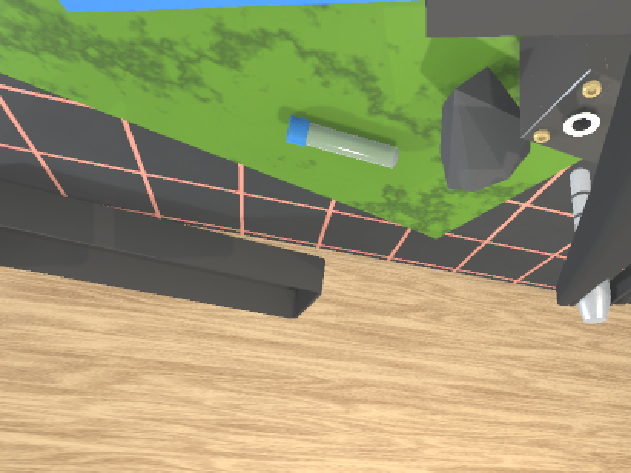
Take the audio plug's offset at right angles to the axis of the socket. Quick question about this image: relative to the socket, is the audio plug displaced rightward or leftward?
It's displaced leftward.

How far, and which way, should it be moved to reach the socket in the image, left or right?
1.6 mm right

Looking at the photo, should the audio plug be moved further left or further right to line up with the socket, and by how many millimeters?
Further right, 1.6 mm

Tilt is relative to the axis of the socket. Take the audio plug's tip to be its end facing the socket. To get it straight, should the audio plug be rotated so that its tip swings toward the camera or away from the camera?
Away from the camera

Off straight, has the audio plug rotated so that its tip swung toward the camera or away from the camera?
Toward the camera

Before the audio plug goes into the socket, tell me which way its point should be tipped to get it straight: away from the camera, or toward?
Away

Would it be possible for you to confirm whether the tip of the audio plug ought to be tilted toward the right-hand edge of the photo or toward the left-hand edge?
It ought to be tilted toward the right-hand edge.

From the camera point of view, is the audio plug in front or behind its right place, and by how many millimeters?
Behind, 2.5 mm

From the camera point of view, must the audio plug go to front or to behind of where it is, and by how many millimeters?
To front, 2.5 mm
